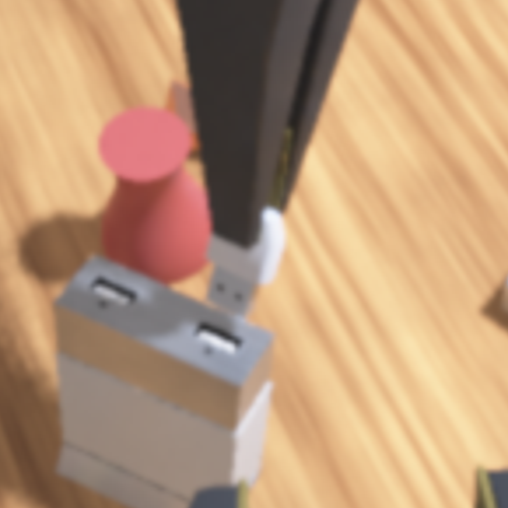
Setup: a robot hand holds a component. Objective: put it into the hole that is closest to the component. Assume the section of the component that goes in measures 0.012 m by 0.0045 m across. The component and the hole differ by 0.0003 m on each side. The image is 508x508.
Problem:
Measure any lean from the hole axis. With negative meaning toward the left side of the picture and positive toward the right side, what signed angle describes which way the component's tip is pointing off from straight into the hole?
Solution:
-9°

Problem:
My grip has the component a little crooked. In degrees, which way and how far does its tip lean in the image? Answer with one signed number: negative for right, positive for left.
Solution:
9°

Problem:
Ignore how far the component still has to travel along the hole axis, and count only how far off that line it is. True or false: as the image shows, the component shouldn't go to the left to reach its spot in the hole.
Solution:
False

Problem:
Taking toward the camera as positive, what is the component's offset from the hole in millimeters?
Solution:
-3.9 mm

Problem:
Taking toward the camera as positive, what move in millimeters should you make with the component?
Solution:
3.9 mm

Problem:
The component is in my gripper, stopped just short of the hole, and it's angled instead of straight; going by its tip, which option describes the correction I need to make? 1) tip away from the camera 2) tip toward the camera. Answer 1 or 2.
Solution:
1
